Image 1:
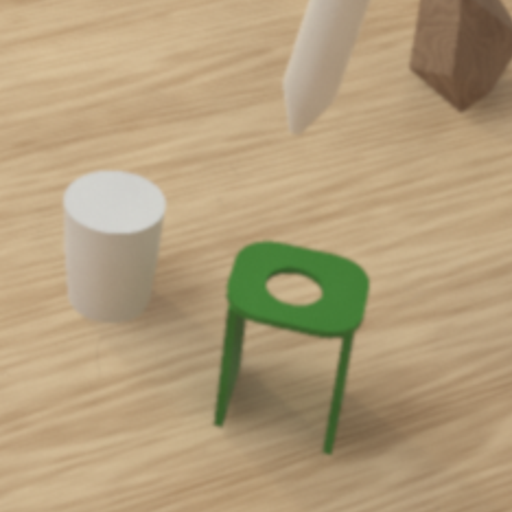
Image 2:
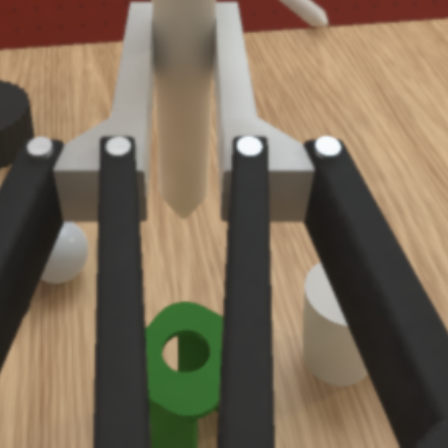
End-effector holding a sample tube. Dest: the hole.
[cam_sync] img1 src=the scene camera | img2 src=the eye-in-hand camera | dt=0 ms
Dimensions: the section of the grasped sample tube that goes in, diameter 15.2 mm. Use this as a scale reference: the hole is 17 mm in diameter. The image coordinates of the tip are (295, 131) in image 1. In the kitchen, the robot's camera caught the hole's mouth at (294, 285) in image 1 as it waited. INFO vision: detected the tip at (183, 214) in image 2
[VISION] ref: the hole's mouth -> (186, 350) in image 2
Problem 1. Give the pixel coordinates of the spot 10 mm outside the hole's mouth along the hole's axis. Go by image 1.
(298, 259)
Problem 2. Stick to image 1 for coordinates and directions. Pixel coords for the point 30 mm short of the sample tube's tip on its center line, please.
(327, 38)
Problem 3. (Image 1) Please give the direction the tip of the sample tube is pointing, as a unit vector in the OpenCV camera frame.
[-0.19, 0.86, 0.47]
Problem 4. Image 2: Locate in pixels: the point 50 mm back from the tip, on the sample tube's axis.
(183, 104)
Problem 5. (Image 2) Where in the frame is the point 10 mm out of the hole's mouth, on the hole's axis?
(186, 332)
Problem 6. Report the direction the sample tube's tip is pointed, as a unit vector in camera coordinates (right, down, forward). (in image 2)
[0.00, 0.75, 0.67]
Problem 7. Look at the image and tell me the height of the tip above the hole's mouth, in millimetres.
58 mm
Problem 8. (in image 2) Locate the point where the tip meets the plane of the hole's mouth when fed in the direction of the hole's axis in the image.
(184, 333)
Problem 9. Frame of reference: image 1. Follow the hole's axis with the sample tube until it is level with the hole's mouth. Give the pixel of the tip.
(273, 290)
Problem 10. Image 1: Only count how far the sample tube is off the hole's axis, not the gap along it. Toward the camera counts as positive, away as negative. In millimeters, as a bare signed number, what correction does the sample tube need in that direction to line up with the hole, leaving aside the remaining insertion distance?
-4
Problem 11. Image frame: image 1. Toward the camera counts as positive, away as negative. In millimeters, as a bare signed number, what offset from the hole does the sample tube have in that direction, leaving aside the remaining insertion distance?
4
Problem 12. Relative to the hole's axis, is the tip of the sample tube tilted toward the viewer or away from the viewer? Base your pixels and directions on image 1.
toward
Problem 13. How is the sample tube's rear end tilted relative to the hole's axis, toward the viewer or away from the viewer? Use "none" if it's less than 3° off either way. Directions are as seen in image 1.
away
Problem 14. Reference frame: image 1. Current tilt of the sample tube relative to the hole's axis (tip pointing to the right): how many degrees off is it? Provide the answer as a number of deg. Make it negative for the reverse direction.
-9
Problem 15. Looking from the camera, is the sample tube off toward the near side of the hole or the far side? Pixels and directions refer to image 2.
Far side
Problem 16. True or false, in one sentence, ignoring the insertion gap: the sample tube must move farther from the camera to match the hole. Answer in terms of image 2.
False, it must not move farther from the camera.
